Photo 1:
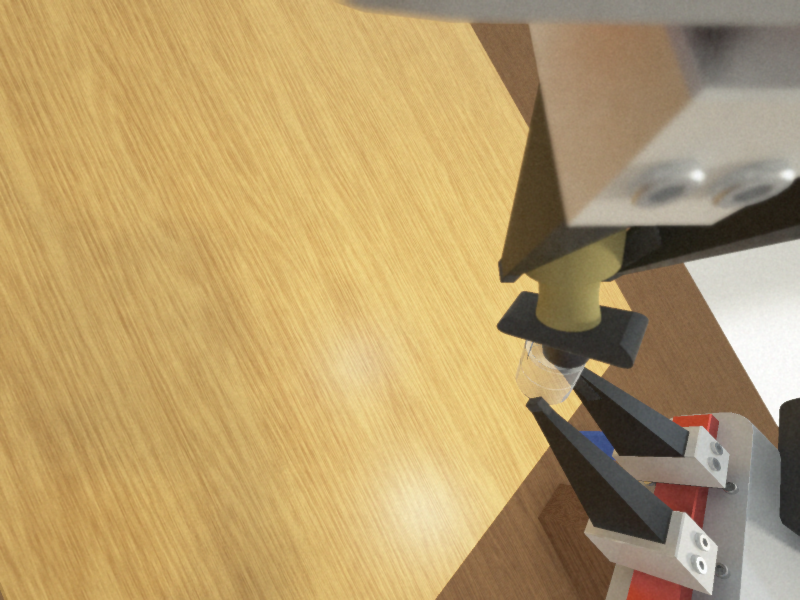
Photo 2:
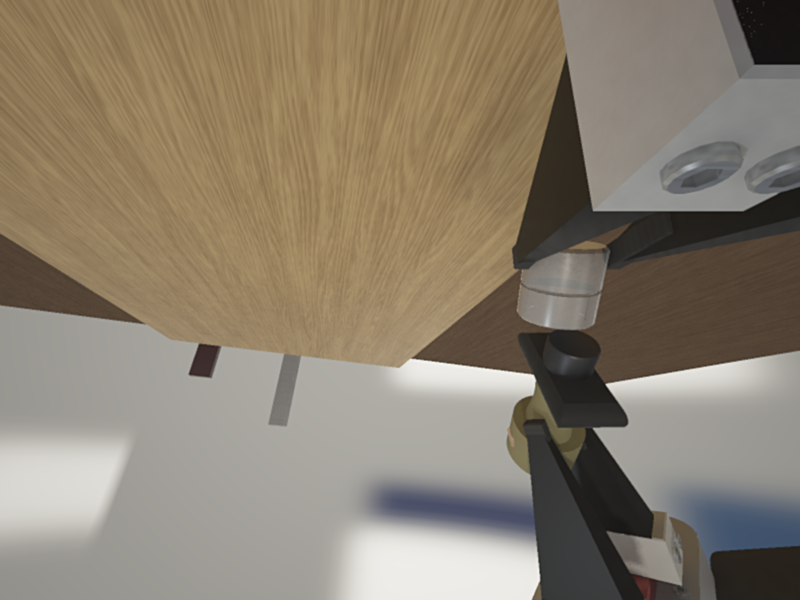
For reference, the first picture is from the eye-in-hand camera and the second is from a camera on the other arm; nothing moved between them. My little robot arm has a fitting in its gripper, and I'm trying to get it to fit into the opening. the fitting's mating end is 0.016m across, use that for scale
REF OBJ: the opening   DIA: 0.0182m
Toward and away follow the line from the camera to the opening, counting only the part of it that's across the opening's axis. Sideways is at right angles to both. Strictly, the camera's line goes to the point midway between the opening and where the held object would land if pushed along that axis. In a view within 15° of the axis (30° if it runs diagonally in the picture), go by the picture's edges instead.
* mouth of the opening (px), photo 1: (555, 349)
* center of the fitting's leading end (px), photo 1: (565, 352)
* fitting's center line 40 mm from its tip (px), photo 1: (568, 260)
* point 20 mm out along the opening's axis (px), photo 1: (569, 315)
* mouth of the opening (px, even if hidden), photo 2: (554, 316)
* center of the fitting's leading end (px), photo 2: (573, 342)
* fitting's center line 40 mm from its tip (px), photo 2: (548, 421)
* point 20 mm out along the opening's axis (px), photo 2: (545, 368)
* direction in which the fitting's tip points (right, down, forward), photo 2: [-0.04, -0.84, -0.53]
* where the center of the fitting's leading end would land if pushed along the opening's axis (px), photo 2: (578, 321)
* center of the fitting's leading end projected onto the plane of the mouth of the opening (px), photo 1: (560, 364)
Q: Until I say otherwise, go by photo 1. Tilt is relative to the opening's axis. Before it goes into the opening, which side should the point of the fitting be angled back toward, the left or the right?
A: It should be angled back toward the left.
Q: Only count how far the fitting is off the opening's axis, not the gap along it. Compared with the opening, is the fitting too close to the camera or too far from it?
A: Too close
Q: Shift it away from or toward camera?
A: Away
